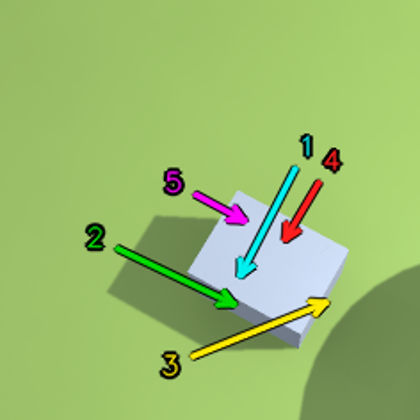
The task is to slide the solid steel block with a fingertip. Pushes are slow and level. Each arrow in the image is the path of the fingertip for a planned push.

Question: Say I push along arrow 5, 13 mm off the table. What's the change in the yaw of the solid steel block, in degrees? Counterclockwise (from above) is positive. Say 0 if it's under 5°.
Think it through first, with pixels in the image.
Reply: The push goes from (195, 194) to (243, 220).
In the image, it goes mostly right.
The center of mass is at (269, 272).
The push's line passes above the center of mass.
Pushing right, above the center of mass, turns it clockwise.
Answer: -11
